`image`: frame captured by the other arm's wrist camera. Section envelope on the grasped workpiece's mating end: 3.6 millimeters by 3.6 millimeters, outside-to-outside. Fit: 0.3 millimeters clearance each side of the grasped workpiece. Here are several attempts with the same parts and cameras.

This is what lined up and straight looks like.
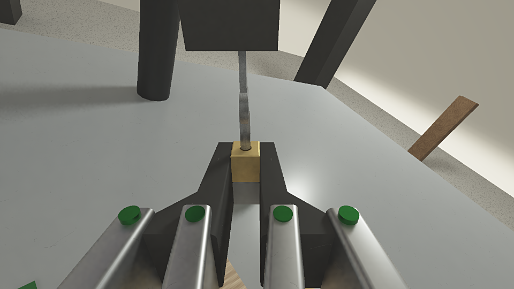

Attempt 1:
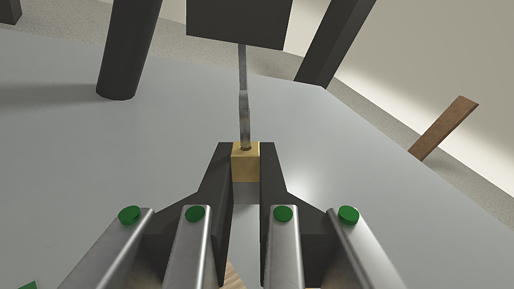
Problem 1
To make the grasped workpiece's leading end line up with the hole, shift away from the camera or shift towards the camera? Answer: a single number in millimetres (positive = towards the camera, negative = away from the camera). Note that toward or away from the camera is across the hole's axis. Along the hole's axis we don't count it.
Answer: 0
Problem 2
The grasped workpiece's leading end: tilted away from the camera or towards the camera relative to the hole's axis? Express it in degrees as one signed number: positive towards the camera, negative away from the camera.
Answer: 0
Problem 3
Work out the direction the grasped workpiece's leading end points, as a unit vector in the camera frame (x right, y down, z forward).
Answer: [0.00, 0.86, 0.52]

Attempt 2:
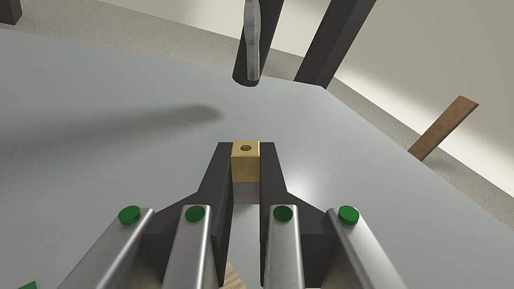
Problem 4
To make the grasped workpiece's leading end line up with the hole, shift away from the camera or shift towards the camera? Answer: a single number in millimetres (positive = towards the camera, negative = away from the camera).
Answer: +4
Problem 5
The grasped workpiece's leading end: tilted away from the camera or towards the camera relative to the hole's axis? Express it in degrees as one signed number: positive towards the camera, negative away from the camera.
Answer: -1
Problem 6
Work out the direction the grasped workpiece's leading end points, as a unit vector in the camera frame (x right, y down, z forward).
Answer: [0.01, 0.85, 0.53]

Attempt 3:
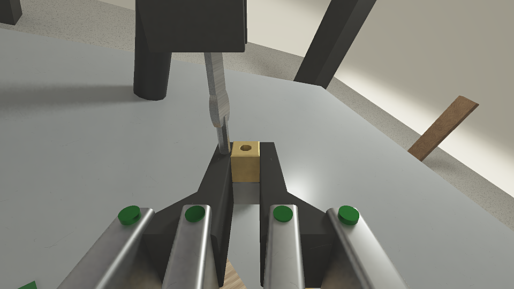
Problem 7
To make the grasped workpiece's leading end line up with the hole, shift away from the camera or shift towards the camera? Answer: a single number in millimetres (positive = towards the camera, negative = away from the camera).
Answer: -2
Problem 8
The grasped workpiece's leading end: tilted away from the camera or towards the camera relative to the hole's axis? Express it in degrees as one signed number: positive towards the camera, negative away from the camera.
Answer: +1
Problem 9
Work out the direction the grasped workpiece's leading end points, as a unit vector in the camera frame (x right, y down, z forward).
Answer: [0.03, 0.87, 0.50]

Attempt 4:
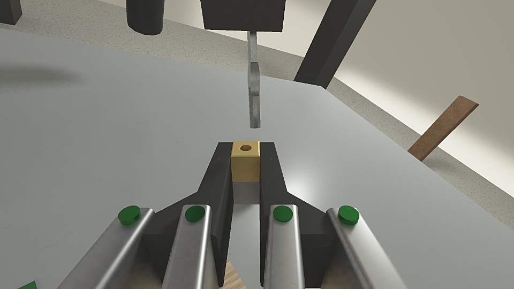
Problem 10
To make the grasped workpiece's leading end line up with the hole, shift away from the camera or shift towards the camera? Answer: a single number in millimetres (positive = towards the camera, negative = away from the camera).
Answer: +1
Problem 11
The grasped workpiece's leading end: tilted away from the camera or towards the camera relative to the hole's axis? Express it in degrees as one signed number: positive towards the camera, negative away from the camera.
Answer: +17
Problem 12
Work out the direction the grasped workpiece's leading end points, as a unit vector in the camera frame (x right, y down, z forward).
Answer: [0.03, 0.97, 0.24]

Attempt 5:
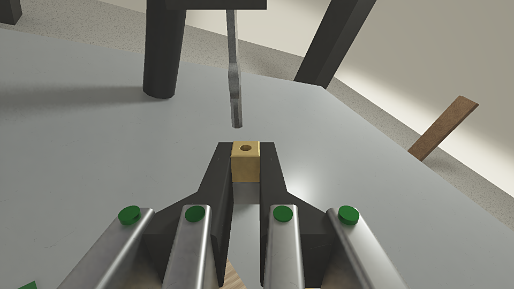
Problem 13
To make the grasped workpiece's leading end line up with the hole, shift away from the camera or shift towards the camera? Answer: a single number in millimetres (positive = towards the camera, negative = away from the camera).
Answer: 0
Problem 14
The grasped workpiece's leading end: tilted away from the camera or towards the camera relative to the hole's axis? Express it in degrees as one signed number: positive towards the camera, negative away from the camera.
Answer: 0
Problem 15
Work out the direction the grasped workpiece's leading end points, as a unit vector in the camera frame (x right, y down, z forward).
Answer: [0.00, 0.86, 0.52]

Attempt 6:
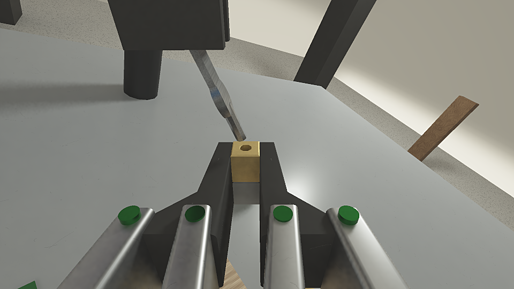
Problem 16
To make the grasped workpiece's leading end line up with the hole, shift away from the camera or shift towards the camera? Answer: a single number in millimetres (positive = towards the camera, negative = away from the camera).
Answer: 0
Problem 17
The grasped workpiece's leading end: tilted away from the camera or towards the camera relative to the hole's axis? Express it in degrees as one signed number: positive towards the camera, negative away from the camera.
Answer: -3
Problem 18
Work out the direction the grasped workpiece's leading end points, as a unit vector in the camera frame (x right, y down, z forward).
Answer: [0.35, 0.76, 0.54]

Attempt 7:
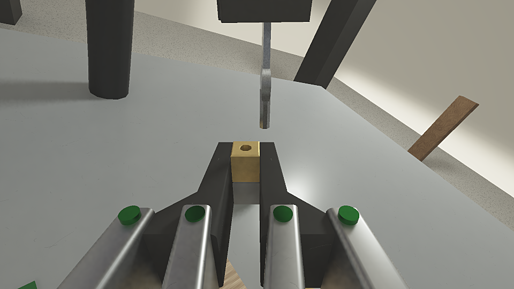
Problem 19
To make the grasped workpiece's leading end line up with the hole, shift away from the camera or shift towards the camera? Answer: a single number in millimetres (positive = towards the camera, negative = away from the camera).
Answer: +5
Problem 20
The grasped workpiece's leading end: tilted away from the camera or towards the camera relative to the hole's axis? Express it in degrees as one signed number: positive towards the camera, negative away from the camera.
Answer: +1
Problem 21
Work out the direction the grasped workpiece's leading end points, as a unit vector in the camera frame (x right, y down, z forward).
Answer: [0.00, 0.86, 0.51]
